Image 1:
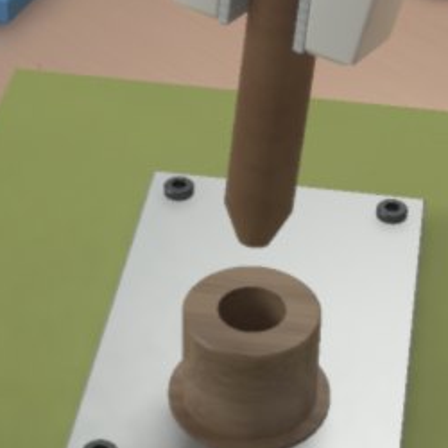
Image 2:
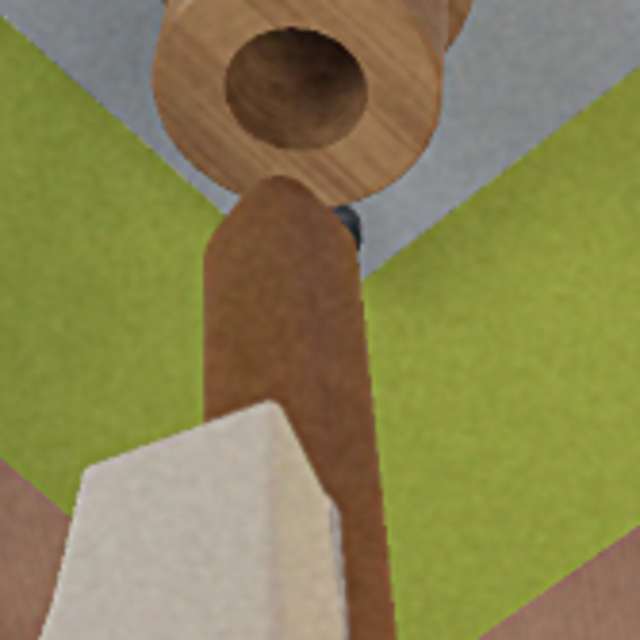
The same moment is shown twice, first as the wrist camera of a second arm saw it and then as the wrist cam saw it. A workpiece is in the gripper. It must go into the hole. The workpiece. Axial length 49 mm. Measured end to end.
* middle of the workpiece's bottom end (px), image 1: [253, 238]
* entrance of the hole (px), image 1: [251, 309]
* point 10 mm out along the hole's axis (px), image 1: [253, 253]
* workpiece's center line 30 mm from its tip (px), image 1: [281, 42]
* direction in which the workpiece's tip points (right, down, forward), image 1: [-0.10, 0.86, 0.50]
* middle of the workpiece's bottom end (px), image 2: [277, 207]
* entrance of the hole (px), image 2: [296, 89]
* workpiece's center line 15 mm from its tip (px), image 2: [286, 369]
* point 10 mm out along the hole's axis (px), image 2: [282, 181]
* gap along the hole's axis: 0.0127 m
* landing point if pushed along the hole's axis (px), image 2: [295, 90]
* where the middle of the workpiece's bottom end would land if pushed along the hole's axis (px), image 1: [251, 309]
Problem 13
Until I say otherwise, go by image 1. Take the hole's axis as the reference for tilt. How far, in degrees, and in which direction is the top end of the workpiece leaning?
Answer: 5.0° to the right
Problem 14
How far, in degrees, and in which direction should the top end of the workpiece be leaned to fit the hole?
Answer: 5.0° to the left
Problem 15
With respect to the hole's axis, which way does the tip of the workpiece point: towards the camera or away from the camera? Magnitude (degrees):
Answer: towards, 5.3°
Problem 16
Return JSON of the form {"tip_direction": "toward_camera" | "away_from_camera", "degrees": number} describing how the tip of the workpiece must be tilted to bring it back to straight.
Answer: {"tip_direction": "away_from_camera", "degrees": 5.3}
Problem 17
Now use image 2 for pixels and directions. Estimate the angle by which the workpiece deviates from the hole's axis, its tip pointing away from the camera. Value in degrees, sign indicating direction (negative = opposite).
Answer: 1.9
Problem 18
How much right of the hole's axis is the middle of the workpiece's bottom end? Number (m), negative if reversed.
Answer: 0.0000
